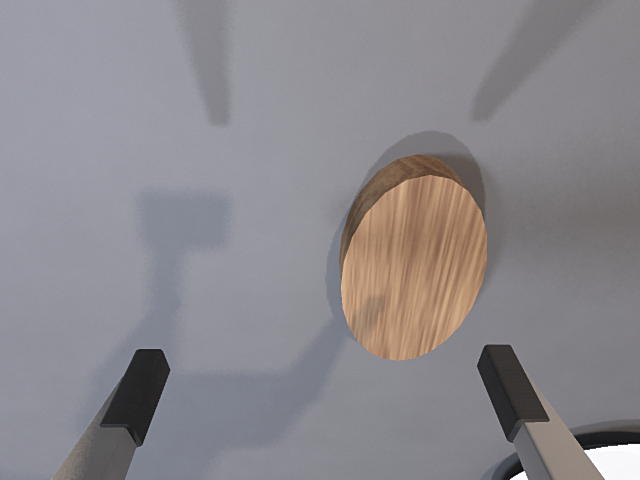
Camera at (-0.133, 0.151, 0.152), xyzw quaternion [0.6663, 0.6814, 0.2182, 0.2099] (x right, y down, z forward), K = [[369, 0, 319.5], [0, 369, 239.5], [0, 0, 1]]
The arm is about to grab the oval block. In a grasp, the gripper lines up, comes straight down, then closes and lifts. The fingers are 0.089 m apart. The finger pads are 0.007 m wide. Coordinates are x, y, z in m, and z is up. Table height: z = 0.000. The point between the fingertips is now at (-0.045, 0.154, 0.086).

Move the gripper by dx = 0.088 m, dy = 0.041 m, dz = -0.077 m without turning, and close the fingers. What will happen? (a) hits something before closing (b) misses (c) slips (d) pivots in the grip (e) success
c

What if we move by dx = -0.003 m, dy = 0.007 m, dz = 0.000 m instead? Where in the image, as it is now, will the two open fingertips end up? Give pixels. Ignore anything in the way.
(190, 354) and (507, 349)

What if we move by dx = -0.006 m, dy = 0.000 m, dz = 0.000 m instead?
(162, 345) and (485, 340)

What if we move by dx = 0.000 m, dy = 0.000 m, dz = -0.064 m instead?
(217, 233) and (425, 230)

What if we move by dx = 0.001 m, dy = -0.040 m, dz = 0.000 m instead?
(28, 361) and (339, 357)

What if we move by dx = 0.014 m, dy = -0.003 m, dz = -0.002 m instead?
(170, 382) and (456, 378)

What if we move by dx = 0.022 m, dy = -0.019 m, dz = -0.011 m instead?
(135, 372) and (394, 369)

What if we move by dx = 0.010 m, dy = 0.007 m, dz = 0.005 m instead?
(193, 395) and (499, 391)
